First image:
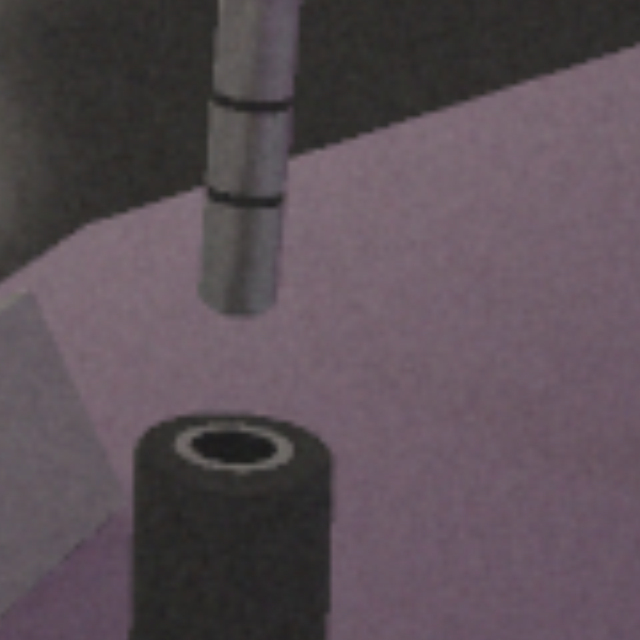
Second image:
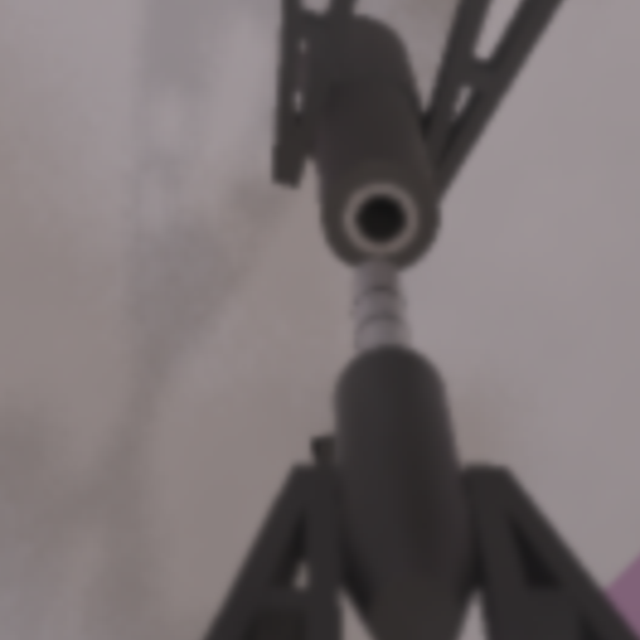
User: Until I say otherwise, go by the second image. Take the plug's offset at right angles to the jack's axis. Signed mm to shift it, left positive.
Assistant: -2 mm
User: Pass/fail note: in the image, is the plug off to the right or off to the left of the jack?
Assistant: Off to the left
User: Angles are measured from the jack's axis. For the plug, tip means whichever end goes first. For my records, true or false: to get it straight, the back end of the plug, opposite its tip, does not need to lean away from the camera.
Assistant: False
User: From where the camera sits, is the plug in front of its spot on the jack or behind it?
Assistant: behind
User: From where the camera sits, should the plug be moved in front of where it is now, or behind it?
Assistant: in front
